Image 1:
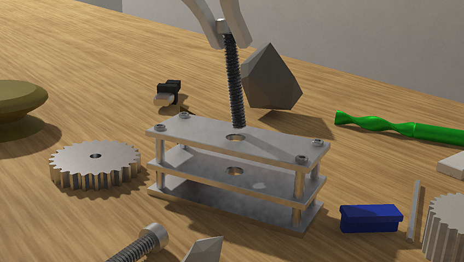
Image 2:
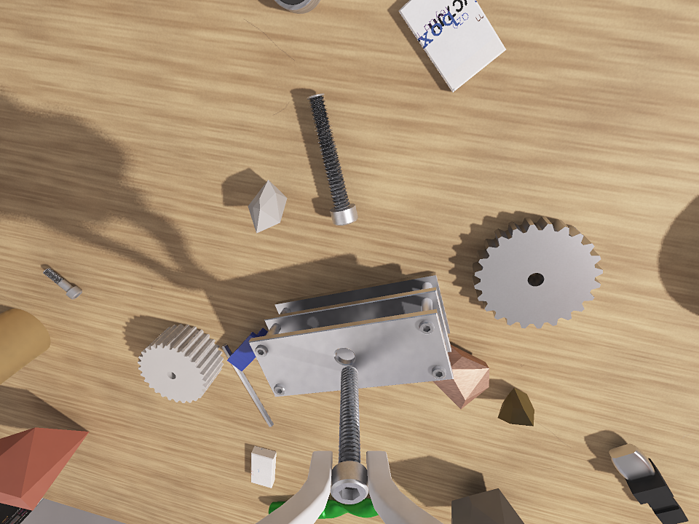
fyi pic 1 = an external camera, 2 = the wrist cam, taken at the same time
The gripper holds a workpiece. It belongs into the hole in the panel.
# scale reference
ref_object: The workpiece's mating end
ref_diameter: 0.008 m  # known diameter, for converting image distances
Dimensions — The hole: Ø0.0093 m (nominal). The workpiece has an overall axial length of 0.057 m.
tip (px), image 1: [239, 127]
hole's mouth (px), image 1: [235, 137]
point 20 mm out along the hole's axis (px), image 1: [237, 100]
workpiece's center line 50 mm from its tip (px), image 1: [229, 32]
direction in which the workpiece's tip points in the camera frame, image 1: [0.11, 0.97, 0.23]
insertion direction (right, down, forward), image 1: [-0.03, 0.93, 0.35]
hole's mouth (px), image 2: [344, 356]
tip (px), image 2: [349, 372]
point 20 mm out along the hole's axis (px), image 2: [334, 387]
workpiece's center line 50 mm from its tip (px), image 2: [349, 473]
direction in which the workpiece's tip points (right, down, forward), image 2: [0.00, -0.42, 0.91]
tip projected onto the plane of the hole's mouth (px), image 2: [350, 367]
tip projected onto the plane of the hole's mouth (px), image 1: [239, 133]
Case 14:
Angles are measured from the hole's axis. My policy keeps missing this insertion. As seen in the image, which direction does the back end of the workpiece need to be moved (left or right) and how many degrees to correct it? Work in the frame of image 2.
Left, 11 degrees
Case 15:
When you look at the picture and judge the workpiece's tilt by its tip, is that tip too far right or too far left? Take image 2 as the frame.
The tip is too far left.
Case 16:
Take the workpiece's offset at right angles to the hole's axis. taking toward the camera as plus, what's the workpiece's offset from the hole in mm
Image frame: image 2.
-5 mm
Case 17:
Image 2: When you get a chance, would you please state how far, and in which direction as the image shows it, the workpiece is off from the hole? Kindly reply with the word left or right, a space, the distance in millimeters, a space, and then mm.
right 4 mm
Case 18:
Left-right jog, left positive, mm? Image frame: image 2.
4 mm
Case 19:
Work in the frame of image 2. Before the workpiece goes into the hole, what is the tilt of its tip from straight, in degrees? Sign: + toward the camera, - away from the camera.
-3°
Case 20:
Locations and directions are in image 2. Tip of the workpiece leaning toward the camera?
No
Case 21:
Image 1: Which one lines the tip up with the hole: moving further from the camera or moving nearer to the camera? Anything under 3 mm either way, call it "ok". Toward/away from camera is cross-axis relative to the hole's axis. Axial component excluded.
nearer
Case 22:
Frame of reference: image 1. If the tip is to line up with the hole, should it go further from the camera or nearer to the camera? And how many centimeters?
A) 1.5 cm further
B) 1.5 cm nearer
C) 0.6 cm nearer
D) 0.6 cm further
C
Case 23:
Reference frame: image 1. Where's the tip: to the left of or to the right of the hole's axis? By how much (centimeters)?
right, 0.2 cm
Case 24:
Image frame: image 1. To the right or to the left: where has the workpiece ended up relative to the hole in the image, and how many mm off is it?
To the right, 2 mm
